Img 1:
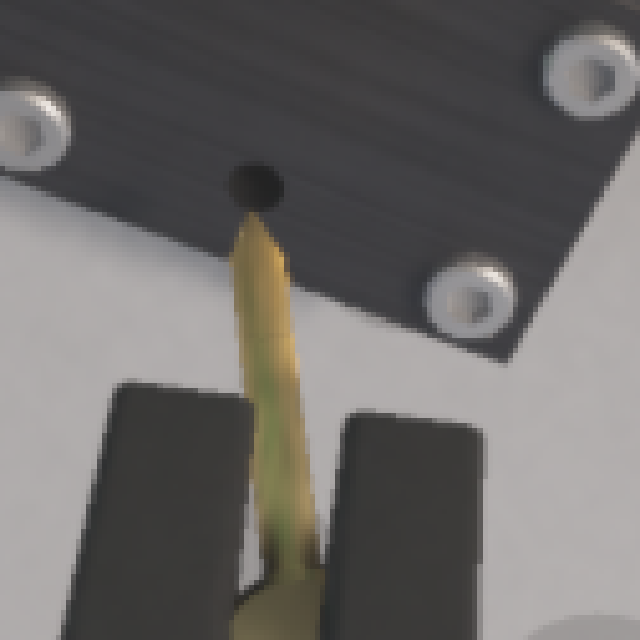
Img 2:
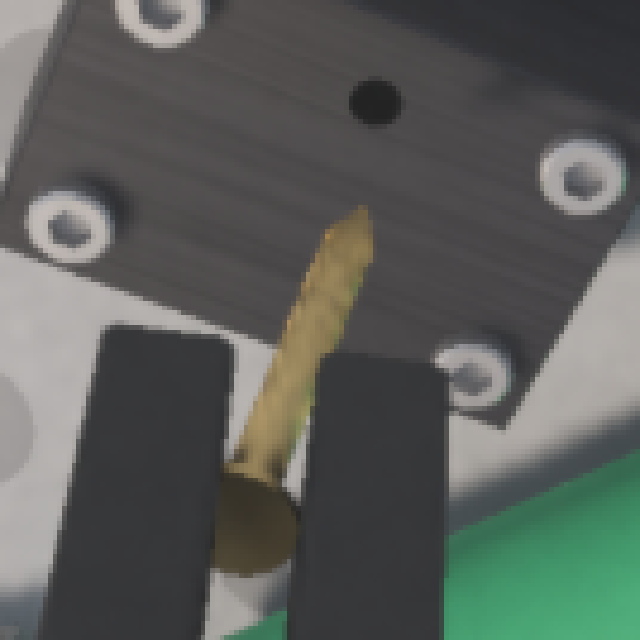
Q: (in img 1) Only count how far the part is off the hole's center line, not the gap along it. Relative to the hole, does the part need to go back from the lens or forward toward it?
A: Back from the lens, 3.7 mm.

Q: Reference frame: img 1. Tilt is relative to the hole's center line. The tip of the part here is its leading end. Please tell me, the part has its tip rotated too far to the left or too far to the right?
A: Too far to the left.

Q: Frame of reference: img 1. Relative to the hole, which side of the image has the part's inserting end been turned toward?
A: Left

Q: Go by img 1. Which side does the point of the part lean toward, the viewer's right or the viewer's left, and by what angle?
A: The viewer's left, 9°

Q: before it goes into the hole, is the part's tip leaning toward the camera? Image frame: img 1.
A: yes

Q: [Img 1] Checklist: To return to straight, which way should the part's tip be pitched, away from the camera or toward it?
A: The tip should be pitched 2° away from the camera.

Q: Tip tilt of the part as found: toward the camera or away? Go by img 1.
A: As found, the tip is tilted 2° toward the camera.
